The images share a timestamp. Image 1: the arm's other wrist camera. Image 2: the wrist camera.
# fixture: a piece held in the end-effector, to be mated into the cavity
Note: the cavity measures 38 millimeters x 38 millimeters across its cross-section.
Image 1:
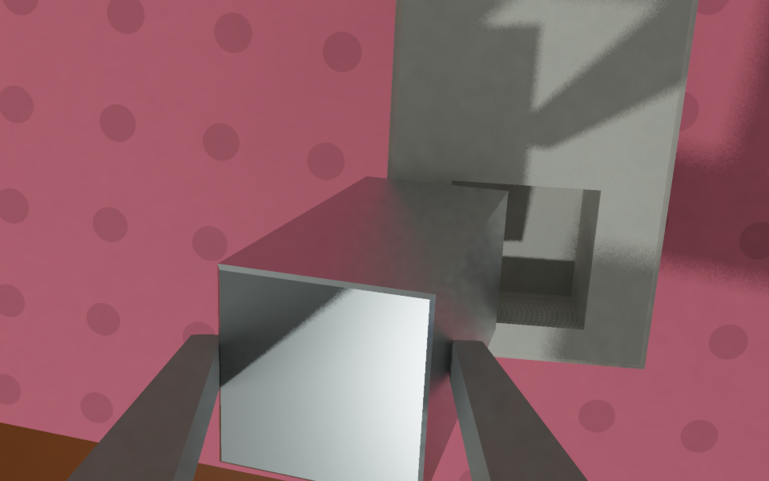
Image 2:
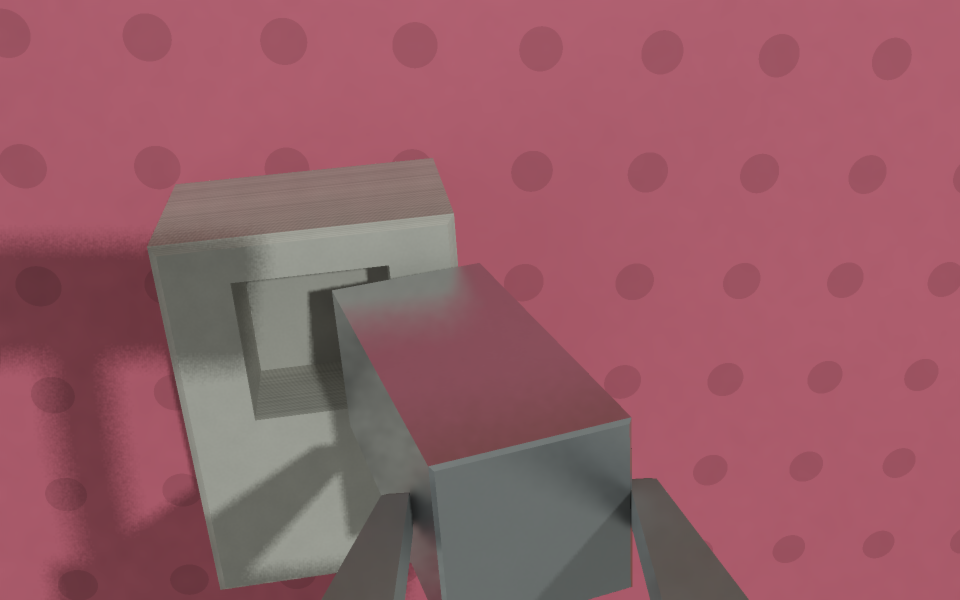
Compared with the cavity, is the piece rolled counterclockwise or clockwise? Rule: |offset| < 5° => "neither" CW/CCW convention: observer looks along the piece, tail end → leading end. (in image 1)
neither
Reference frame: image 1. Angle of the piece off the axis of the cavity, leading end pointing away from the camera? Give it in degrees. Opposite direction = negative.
1
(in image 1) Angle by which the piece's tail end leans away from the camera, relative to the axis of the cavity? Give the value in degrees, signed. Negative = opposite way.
-1
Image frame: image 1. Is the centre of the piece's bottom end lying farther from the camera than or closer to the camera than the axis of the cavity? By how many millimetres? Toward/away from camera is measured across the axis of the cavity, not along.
closer, 3.4 mm
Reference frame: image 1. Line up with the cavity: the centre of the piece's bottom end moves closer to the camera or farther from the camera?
farther
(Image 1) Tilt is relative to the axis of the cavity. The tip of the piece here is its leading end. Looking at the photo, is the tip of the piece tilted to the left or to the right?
To the right.
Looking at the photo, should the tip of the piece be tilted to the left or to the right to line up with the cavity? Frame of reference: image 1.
To the left.
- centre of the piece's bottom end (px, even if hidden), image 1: x=431, y=252
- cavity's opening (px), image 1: x=518, y=256
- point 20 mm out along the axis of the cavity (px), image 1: x=524, y=279
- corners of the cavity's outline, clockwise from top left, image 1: x=451, y=180, x=601, y=190, x=583, y=329, x=441, y=318
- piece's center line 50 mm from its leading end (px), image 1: x=376, y=317
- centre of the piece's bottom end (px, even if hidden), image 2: x=413, y=343
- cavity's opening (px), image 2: x=320, y=344
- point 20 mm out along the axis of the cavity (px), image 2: x=320, y=382
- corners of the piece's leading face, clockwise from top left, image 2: x=334, y=291, x=475, y=265, x=485, y=391, x=352, y=420
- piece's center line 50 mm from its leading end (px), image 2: x=478, y=441
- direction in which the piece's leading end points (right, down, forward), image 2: [-0.32, -0.36, 0.88]
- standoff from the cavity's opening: 4.4 mm
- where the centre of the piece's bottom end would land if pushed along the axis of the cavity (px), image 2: x=411, y=336
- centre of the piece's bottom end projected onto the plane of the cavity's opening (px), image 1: x=432, y=247
